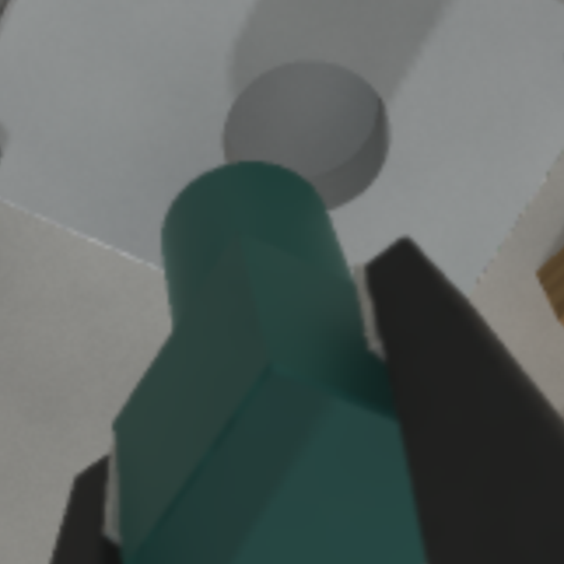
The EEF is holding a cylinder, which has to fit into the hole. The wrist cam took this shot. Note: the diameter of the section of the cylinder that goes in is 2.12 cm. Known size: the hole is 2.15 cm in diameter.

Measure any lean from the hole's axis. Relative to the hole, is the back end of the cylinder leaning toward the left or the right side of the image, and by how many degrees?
Toward the right side, 3.8 degrees
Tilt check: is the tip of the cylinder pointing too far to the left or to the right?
left
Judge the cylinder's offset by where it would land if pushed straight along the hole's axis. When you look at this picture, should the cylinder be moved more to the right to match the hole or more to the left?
right
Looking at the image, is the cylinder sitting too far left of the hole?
Yes
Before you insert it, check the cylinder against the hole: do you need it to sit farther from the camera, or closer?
Closer
